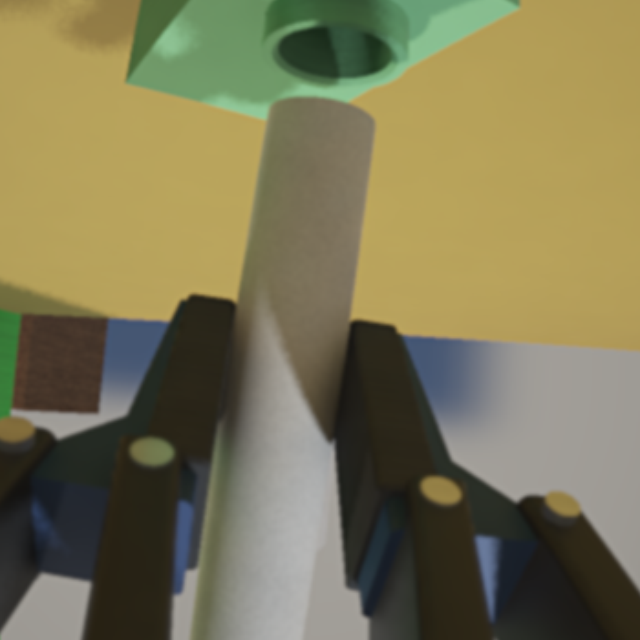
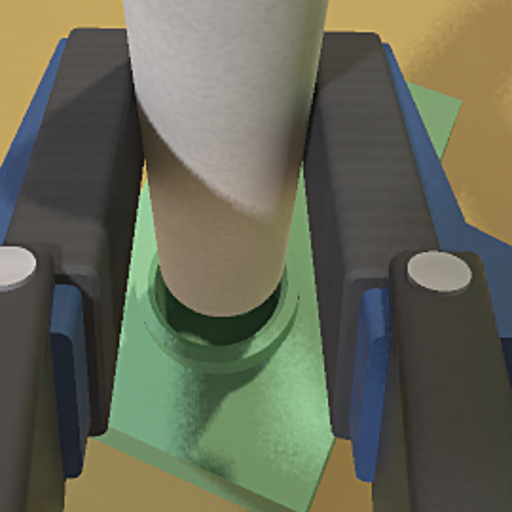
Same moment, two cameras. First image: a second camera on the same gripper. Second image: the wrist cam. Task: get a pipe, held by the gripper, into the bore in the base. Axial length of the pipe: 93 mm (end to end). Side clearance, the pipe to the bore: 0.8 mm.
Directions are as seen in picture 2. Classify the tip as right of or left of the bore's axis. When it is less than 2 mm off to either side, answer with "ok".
ok
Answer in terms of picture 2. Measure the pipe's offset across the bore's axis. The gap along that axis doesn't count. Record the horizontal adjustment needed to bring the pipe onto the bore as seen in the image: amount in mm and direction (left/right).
1.3 mm left
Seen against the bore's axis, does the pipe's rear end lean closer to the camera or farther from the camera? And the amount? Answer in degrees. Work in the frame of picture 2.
Farther, 1°
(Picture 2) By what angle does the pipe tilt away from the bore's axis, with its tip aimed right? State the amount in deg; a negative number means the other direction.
-3
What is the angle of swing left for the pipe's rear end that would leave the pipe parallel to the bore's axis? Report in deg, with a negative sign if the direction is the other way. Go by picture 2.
3
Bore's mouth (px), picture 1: (334, 58)
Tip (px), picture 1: (321, 118)
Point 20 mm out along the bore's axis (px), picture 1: (326, 163)
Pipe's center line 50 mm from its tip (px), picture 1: (278, 415)
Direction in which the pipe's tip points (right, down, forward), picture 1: [0.14, -0.99, 0.04]
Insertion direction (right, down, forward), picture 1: [0.09, -0.99, 0.07]
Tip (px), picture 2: (222, 255)
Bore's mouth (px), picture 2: (217, 281)
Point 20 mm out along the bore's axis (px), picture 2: (209, 237)
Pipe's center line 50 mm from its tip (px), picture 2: (224, 84)
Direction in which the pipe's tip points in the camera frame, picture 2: [-0.02, 0.47, 0.88]
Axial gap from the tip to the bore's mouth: 12.1 mm
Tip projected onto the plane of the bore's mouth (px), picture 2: (225, 280)
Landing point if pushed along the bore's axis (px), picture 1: (327, 57)
